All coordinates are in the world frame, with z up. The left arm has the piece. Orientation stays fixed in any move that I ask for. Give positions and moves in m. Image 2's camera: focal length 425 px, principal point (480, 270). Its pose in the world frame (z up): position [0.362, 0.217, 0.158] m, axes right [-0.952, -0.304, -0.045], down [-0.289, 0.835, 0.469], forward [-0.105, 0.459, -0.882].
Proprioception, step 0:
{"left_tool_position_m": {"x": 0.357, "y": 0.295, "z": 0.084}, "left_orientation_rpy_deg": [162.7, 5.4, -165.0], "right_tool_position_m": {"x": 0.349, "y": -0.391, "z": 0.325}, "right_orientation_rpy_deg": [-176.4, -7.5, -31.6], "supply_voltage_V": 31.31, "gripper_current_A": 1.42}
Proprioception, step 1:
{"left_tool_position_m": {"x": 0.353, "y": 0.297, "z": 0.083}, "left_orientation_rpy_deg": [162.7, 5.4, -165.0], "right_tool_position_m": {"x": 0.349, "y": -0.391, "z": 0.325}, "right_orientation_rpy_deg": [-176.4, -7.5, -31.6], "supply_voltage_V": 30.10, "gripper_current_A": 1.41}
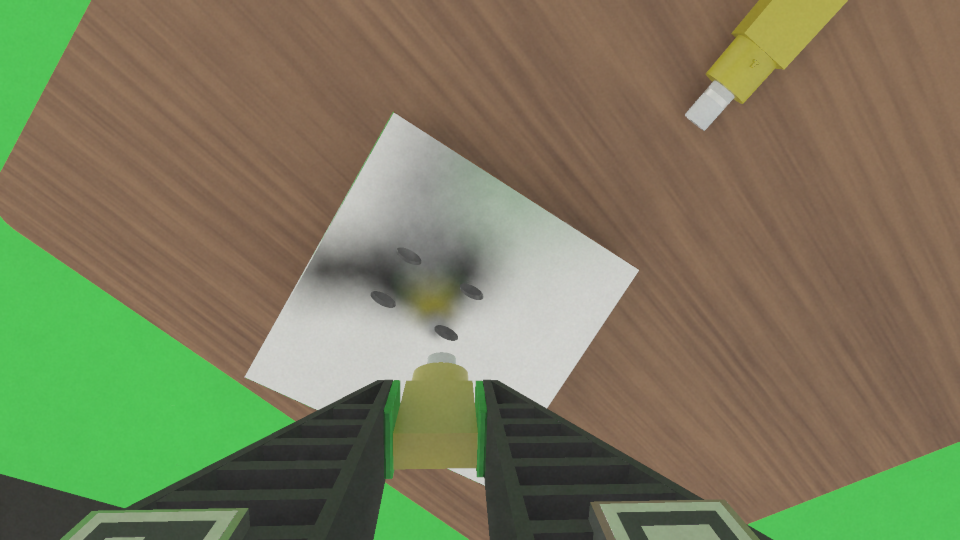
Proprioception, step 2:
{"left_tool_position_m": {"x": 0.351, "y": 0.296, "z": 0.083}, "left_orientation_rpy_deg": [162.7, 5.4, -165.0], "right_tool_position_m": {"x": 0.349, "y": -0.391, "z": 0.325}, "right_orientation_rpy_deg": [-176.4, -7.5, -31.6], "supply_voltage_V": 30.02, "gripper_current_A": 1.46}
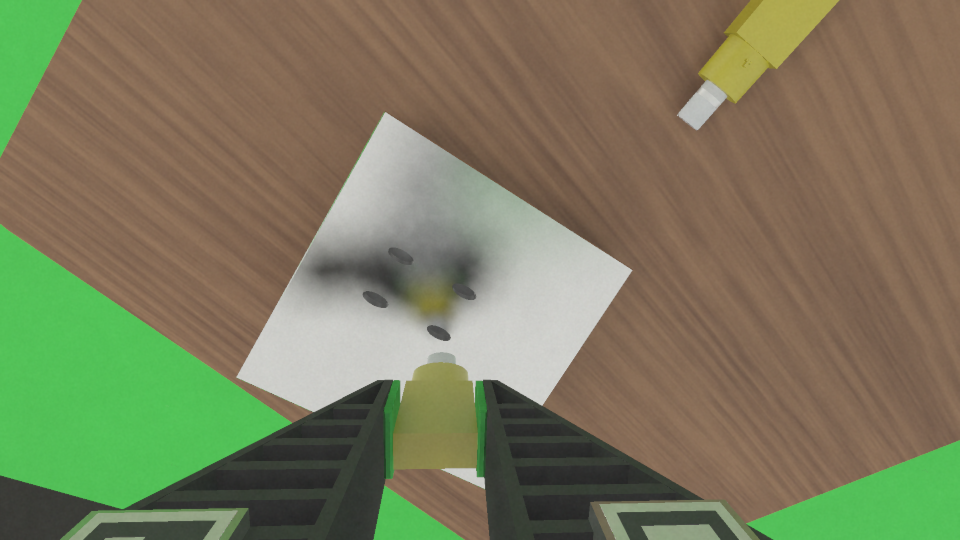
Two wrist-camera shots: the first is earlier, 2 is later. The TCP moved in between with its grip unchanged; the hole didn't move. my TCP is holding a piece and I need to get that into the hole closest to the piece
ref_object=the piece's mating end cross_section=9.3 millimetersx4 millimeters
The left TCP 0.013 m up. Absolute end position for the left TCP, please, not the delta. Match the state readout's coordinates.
{"x": 0.351, "y": 0.296, "z": 0.096}
